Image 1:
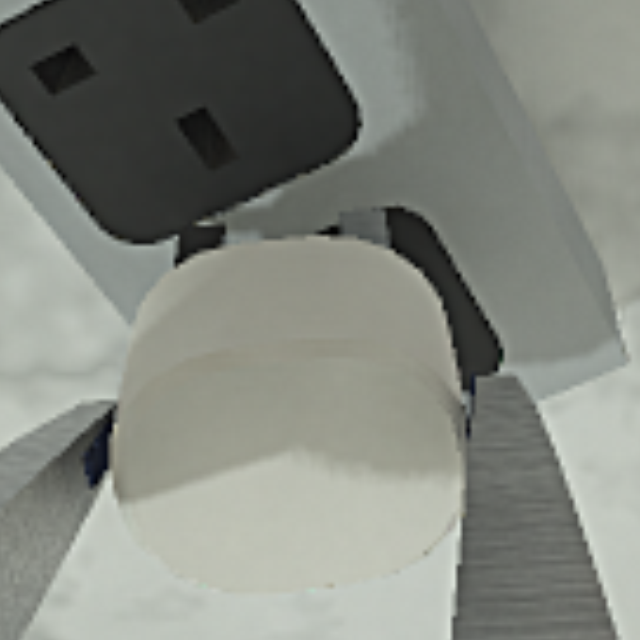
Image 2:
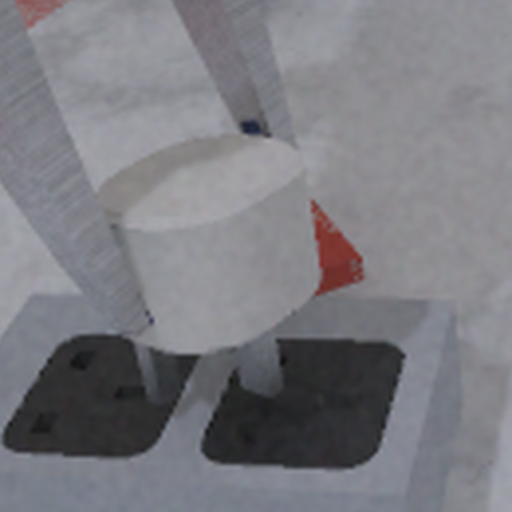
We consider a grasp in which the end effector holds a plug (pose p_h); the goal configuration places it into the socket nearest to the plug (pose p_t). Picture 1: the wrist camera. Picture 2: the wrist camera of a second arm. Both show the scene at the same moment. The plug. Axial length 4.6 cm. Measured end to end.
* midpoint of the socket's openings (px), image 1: (344, 339)
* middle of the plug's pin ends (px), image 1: (293, 287)
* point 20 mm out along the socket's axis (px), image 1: (341, 421)
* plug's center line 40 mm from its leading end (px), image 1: (296, 451)
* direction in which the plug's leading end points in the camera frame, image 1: [-0.16, -0.54, 0.83]
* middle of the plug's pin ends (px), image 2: (235, 381)
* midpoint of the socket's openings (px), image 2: (305, 399)
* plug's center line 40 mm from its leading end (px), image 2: (201, 201)
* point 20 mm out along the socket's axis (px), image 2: (290, 317)
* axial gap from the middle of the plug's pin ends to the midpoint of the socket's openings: 4 mm
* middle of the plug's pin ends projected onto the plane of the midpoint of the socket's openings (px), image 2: (239, 398)
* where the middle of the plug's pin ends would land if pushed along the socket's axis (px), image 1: (294, 271)
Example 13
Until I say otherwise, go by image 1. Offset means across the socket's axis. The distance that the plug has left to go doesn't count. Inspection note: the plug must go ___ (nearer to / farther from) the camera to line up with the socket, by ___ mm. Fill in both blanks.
Farther from, 12 mm
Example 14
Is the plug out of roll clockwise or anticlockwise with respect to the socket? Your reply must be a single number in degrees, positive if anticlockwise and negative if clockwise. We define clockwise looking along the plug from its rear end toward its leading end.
-23
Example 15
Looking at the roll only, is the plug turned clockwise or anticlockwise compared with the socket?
clockwise
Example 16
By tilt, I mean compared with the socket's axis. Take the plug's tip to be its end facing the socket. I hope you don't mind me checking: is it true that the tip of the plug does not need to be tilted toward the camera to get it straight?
No
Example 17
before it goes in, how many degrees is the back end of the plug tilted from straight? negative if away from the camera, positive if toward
+4°
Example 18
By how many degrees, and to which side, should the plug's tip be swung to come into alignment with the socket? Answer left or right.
3 degrees, right
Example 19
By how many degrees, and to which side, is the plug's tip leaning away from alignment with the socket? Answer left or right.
3 degrees, left
